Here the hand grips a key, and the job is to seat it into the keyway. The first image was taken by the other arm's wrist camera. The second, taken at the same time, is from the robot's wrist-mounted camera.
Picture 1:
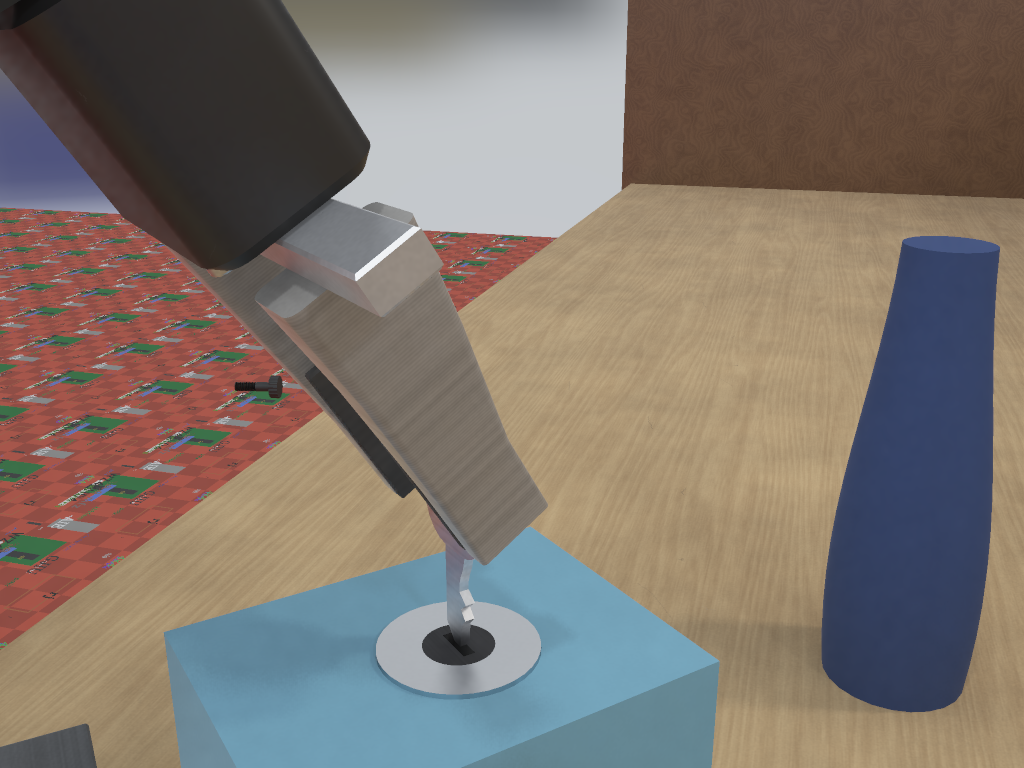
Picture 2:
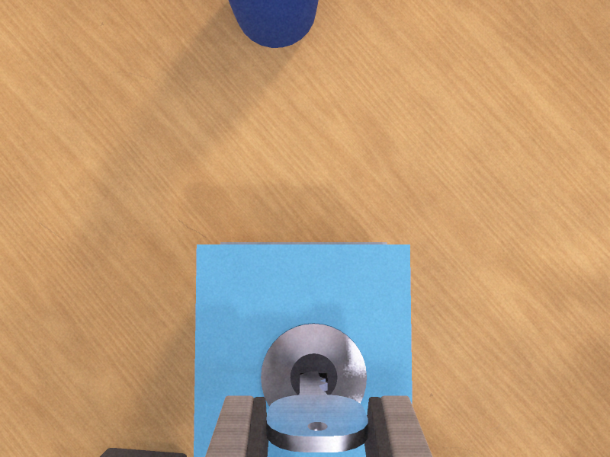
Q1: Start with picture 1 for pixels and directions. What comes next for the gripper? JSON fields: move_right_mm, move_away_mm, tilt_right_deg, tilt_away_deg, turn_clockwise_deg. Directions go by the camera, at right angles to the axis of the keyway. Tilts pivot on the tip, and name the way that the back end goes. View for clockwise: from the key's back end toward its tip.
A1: {"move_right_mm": -0.6, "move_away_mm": -0.4, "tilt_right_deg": 0, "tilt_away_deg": 0, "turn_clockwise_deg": 0}
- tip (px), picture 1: x=461, y=642
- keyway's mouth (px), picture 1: x=458, y=644
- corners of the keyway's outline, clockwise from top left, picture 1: x=442, y=635, x=453, y=631, x=475, y=652, x=463, y=656
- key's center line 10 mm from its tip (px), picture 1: x=461, y=595
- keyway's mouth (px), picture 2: x=313, y=377
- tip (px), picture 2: x=313, y=374
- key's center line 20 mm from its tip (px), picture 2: x=315, y=401
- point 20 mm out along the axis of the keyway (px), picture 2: x=315, y=404
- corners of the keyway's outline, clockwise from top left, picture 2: x=299, y=373, x=327, y=373, x=327, y=381, x=299, y=381
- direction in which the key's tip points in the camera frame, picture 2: [0.00, 0.05, 1.00]
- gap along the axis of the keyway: 0 mm
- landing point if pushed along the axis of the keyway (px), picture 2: x=313, y=374
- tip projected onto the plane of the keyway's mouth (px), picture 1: x=462, y=642
